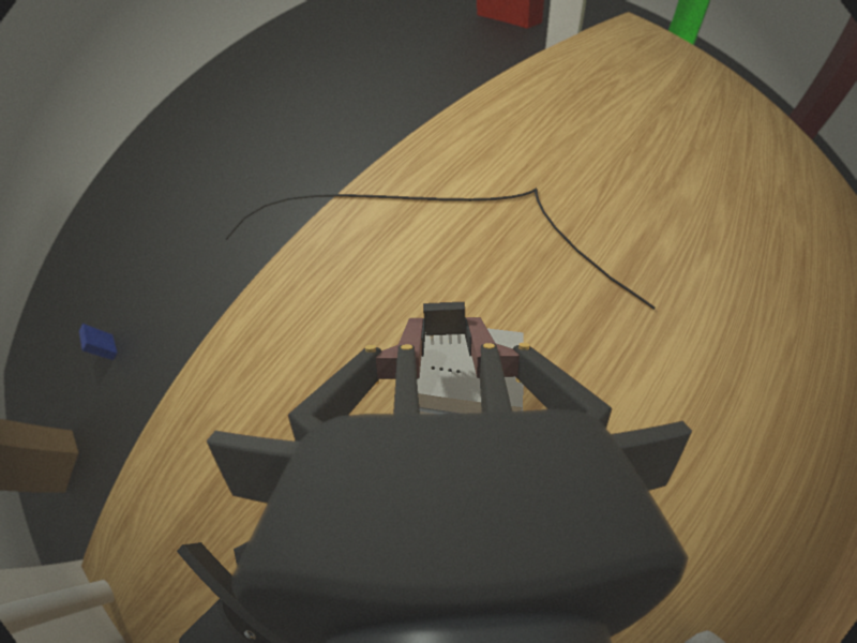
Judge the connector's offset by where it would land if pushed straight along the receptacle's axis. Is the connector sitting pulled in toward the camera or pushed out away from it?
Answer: Pushed out away from the camera, 6.9 mm.
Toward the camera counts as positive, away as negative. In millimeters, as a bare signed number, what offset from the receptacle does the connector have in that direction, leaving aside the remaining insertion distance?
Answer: -6.9
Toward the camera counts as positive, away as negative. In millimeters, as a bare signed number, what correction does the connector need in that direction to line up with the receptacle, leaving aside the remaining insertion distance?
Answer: 6.9
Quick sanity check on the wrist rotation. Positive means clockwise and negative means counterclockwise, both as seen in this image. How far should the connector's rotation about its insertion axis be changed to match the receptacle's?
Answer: 11°
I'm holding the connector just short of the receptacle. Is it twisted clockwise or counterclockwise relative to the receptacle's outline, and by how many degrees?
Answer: Counterclockwise, 11 degrees.
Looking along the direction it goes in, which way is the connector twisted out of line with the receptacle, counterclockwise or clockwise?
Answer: It's twisted 11° counterclockwise out of line.
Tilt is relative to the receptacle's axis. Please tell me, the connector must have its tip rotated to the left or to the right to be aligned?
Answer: To the left.
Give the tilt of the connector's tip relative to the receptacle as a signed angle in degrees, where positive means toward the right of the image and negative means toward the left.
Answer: +2°
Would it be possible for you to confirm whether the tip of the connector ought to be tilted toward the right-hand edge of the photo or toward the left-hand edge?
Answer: It ought to be tilted toward the left-hand edge.
